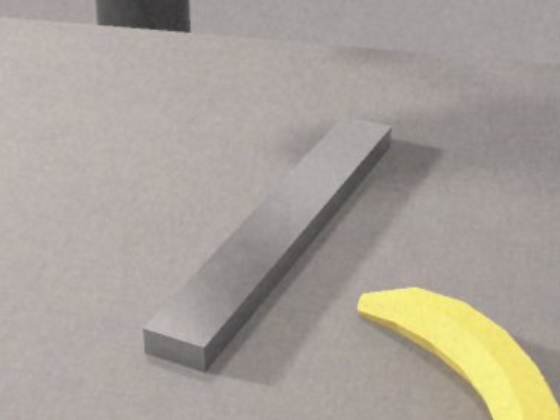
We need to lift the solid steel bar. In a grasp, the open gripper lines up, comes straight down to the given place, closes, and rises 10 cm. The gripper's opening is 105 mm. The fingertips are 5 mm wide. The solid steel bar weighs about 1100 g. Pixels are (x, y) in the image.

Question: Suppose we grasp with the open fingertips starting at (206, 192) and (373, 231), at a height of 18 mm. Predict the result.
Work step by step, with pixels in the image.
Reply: Way in: clear.
Between the pads: nothing. They close 2 mm short of it.
Answer: The fingers miss it, and close on air.
